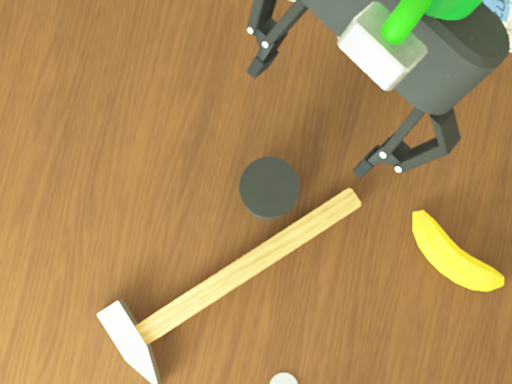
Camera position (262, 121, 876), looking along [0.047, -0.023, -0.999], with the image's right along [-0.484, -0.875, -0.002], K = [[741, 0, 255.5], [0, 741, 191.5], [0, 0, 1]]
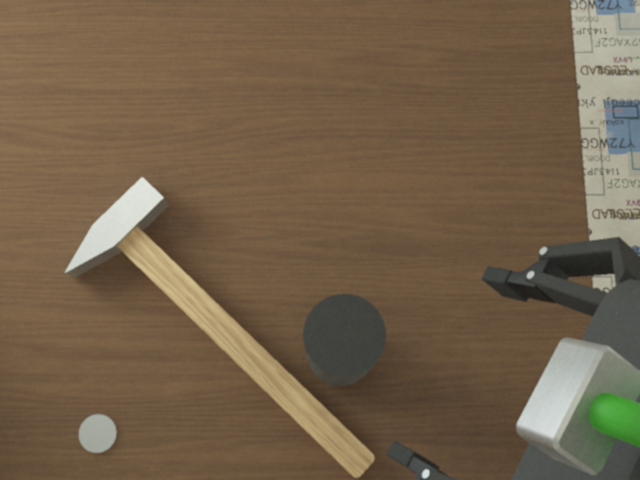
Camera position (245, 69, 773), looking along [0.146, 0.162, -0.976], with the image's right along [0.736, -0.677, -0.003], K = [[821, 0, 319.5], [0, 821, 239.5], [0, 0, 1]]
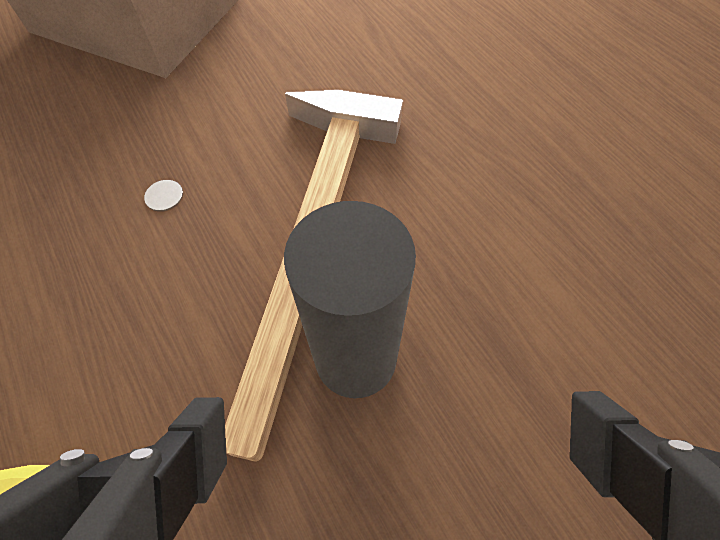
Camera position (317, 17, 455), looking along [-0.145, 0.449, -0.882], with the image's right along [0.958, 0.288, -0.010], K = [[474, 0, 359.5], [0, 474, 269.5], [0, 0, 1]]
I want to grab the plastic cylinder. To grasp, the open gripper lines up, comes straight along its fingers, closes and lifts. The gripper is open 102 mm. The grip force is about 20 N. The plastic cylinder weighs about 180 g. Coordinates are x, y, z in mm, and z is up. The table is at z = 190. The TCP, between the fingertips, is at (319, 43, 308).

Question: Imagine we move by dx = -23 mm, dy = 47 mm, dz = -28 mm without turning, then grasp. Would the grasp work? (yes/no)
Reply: yes

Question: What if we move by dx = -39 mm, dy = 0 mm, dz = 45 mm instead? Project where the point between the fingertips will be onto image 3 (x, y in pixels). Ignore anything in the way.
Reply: (242, 342)

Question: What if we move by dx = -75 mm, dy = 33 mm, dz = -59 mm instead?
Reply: (250, 331)

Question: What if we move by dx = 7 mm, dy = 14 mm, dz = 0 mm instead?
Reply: (429, 391)

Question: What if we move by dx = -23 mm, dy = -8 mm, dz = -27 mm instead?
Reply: (322, 446)

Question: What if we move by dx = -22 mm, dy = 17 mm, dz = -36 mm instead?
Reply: (347, 383)

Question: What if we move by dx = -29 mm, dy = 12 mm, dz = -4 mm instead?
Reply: (318, 367)

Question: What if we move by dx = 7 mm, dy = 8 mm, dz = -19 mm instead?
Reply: (421, 421)

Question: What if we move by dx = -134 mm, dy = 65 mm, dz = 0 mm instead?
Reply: (113, 166)
